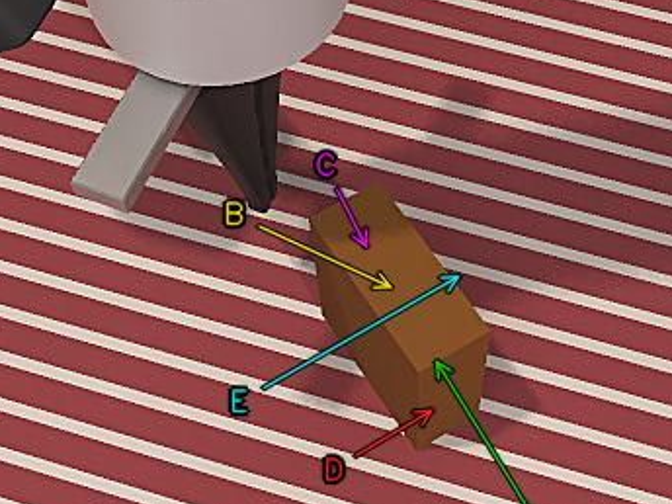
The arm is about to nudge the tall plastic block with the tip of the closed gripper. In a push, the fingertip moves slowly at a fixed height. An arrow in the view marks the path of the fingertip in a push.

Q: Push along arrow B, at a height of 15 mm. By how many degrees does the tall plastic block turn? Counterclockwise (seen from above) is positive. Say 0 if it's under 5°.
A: -6

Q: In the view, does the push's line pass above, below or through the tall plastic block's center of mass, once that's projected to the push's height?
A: Above it

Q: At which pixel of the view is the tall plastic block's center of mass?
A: (398, 321)

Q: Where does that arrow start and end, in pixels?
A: From (258, 226) to (390, 286)
